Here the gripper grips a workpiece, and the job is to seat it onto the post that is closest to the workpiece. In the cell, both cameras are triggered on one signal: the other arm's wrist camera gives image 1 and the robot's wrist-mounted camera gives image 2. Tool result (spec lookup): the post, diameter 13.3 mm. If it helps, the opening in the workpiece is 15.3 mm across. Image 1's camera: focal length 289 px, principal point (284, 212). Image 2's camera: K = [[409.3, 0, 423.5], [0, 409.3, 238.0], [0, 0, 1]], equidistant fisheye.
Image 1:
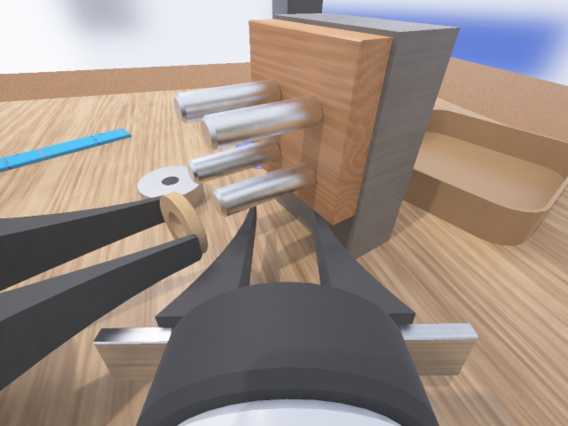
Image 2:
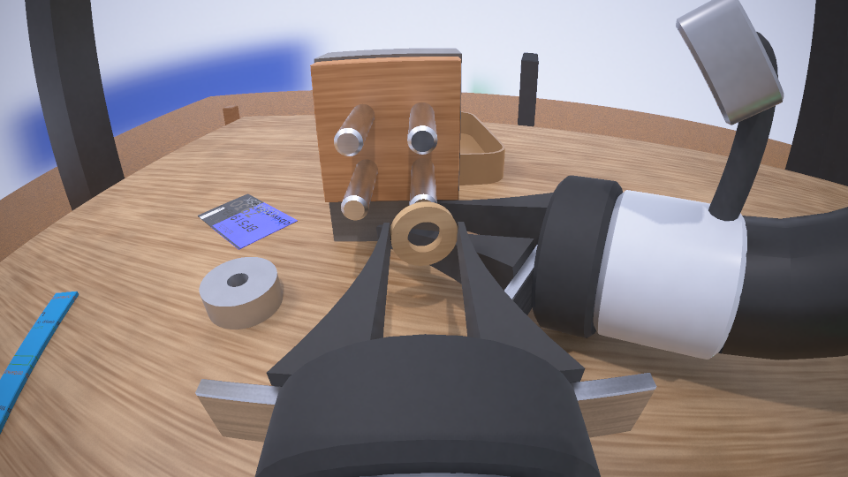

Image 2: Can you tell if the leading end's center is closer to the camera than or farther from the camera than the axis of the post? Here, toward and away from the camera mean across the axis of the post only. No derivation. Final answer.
farther
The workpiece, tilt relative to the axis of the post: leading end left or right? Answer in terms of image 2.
left
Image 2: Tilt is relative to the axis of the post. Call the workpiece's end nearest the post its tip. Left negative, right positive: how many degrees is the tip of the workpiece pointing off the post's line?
-10°
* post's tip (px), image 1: (216, 204)
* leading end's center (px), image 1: (188, 222)
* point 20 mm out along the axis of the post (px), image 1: (171, 219)
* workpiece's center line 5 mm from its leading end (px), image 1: (178, 227)
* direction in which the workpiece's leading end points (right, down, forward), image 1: [0.71, -0.42, 0.56]
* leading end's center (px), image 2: (422, 231)
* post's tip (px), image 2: (423, 208)
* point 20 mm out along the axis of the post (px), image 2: (423, 229)
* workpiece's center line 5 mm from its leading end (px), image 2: (424, 237)
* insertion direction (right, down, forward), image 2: [-0.01, -0.52, 0.86]
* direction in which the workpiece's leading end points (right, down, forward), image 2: [-0.19, -0.50, 0.84]
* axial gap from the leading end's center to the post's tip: 13.5 mm
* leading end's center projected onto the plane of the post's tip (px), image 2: (422, 217)
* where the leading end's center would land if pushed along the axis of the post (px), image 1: (217, 212)
